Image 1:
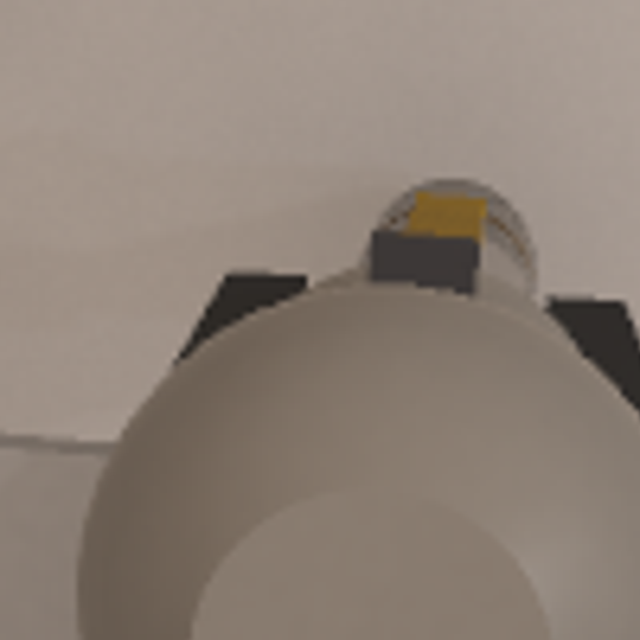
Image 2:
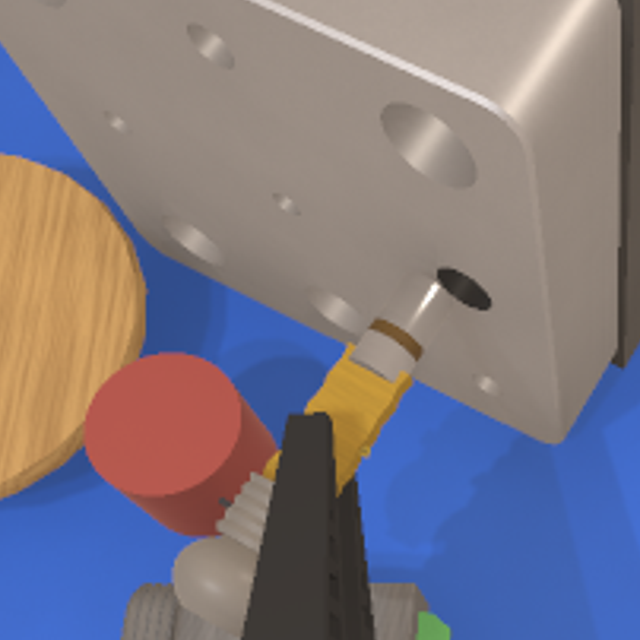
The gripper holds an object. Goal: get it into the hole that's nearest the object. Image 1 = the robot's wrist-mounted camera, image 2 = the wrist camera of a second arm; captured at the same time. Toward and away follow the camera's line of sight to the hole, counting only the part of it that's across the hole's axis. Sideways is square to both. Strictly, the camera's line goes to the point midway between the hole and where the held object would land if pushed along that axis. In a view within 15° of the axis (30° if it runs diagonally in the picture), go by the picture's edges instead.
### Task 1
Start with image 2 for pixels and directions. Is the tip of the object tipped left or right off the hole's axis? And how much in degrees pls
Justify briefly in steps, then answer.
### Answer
Tip at (430, 289)
50 mm back along its center line: (283, 510)
If it were straight, that would be at (284, 509)
The difference has a component of 0.5 px left
At about 5.87 px/mm, that's 0.5 / 5.87 = 0.1 mm
Its tail end leans asin(0.1 / 50) = 0° that way
Final answer: 0 deg
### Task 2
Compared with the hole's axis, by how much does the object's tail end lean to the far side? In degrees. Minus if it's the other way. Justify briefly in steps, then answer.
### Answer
If it were straight, the object would be seen about 68° from end-on
It's seen about 71° from end-on
Its tail end leans 71 - 68 = 3° to the far side, so its tip points to the near side
Final answer: 3
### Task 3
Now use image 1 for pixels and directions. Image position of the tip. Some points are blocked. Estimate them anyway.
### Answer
(451, 259)
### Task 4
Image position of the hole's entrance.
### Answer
(440, 330)
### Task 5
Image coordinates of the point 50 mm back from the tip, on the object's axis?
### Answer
(410, 466)
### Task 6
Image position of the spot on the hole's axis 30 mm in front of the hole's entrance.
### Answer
(449, 465)
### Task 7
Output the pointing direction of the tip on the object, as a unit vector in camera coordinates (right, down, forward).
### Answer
[0.04, -0.11, 0.99]
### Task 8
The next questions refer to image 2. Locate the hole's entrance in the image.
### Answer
(464, 289)
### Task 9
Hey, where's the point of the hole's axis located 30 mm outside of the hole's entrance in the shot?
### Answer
(380, 417)
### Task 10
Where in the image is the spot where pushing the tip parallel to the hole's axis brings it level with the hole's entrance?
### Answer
(438, 276)
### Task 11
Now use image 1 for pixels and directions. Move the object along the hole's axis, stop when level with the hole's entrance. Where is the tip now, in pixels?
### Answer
(450, 249)
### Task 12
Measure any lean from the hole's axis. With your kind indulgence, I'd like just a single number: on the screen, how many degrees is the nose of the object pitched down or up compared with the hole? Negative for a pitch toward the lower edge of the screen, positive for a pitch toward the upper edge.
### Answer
-2°
